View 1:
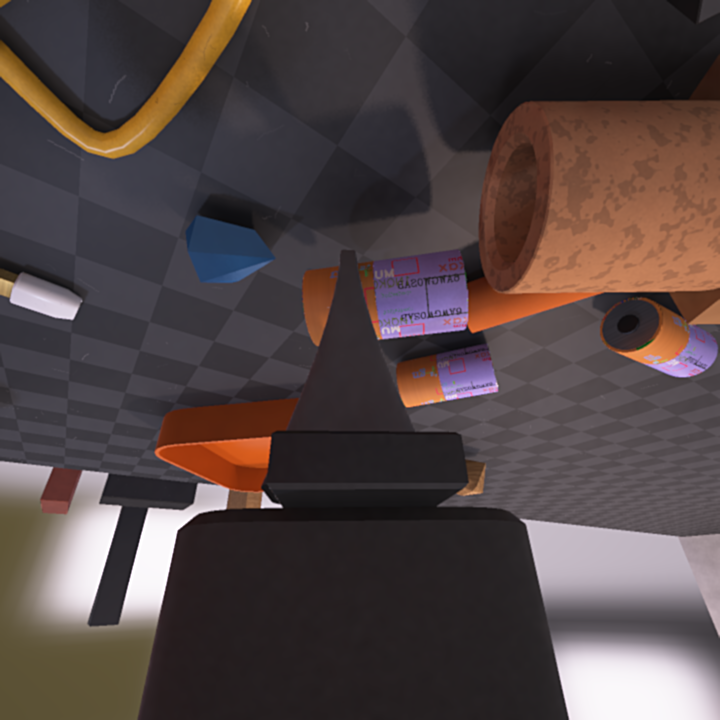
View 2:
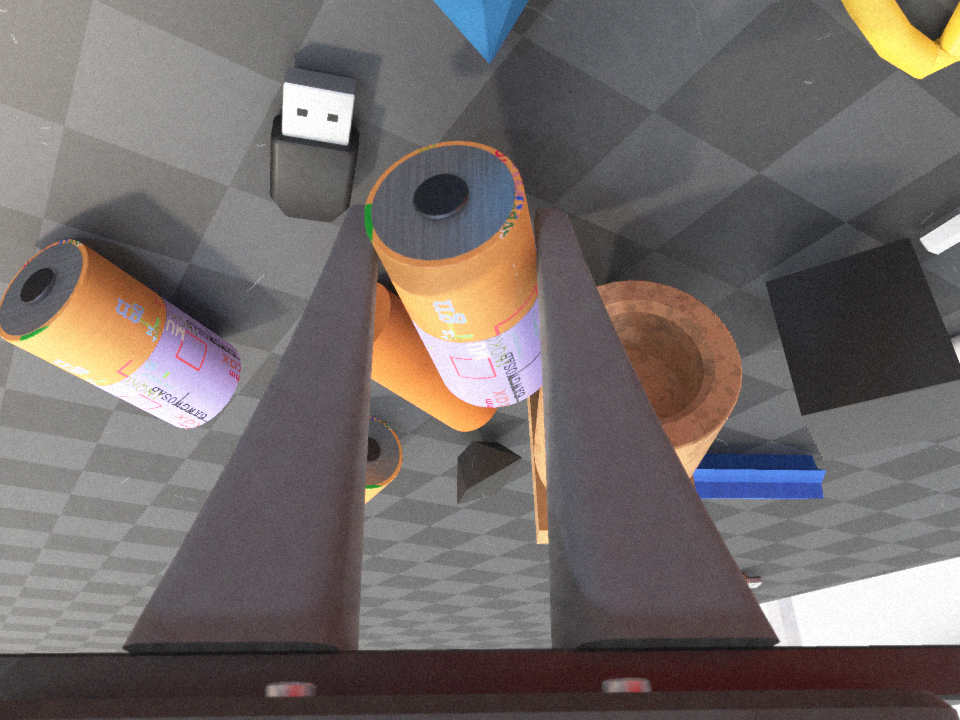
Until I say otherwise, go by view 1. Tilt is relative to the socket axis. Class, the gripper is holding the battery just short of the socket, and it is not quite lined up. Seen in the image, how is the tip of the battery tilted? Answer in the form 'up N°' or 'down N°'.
up 7°
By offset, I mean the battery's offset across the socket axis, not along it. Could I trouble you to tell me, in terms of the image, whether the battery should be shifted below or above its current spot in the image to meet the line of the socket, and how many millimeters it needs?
Above, 22.8 mm
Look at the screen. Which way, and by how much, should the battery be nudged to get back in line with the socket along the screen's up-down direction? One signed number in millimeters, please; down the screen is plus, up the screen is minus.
-22.8 mm
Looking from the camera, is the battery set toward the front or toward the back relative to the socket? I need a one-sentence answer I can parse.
It is set toward the back.
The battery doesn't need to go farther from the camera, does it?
No, it doesn't.
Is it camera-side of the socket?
No.
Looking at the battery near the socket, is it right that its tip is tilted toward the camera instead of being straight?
Yes
